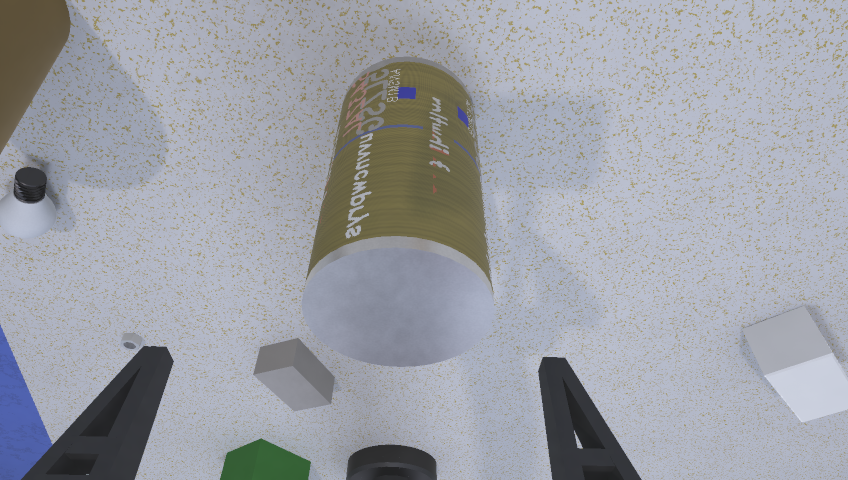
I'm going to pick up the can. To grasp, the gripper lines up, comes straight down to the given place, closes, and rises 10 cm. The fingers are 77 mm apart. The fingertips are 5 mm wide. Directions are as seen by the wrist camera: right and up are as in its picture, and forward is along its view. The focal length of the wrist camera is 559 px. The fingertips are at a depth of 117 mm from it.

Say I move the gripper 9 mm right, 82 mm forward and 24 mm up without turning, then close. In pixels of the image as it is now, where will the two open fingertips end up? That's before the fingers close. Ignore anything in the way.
(299, 240) and (516, 246)

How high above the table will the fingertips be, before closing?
101 mm

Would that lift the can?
Yes.
